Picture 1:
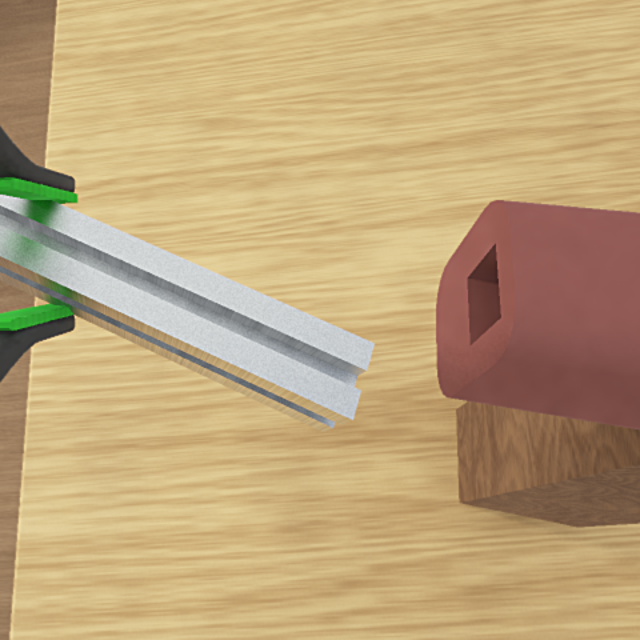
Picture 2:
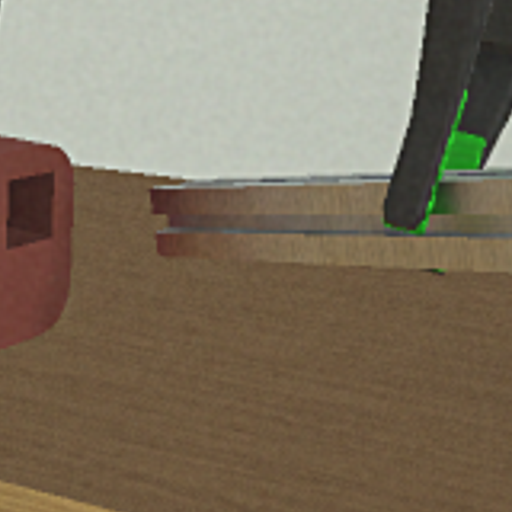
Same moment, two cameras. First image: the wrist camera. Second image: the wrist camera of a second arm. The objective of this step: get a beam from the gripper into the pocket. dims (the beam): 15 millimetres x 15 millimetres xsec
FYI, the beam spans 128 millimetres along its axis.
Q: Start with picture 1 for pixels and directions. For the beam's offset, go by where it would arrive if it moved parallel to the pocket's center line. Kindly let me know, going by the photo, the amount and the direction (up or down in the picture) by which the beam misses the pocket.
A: Down, 21.6 mm
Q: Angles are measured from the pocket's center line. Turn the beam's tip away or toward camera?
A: toward
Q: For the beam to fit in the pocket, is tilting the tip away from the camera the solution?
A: No
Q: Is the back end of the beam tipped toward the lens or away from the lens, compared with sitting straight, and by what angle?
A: Toward the lens, 7°
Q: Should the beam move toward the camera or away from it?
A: away
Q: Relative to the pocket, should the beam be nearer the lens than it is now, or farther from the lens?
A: Farther
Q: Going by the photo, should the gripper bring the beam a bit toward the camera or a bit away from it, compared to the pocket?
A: A bit away from the camera, 7.5 mm.
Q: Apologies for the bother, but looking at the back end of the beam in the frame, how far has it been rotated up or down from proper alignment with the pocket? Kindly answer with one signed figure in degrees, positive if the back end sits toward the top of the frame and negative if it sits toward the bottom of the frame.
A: +16°
